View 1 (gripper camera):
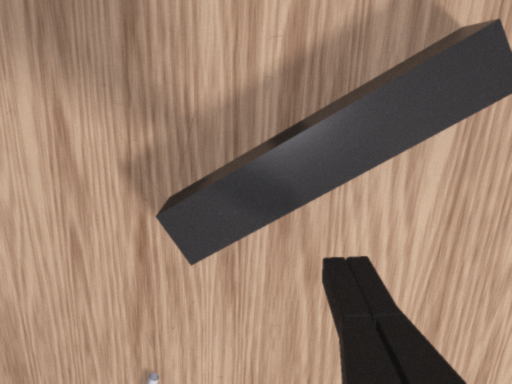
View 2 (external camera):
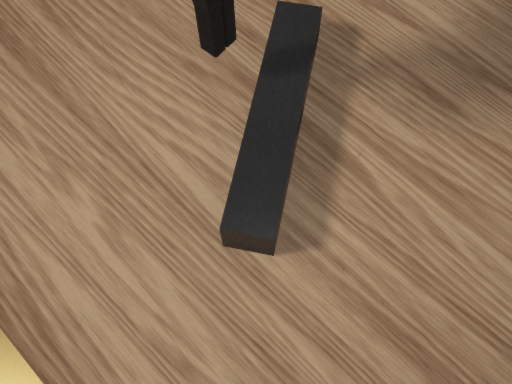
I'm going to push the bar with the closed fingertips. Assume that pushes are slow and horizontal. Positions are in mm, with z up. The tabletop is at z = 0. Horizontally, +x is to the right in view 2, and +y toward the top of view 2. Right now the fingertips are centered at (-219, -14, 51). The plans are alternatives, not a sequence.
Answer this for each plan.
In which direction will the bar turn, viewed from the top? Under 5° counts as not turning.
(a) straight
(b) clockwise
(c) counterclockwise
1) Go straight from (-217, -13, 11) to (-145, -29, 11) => b
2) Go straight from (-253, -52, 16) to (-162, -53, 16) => c
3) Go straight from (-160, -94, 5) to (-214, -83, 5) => b
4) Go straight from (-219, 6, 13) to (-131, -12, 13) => b
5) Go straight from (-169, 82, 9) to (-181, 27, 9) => a
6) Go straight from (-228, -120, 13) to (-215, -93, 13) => a
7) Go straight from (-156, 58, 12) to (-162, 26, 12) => a
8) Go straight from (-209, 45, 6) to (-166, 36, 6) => b
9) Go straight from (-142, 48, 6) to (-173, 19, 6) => c
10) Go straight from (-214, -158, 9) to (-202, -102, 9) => a
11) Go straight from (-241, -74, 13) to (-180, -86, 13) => c
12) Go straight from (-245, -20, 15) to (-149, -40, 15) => b
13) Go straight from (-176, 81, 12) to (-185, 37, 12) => a
